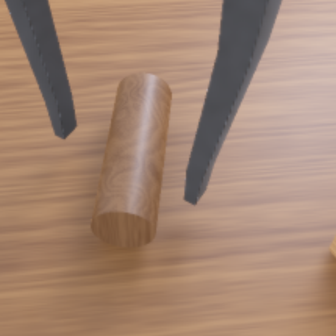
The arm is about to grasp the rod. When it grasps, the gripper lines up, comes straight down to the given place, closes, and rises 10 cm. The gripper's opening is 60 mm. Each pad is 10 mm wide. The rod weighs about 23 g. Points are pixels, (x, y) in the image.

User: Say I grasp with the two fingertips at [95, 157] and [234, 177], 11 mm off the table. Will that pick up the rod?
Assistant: Yes
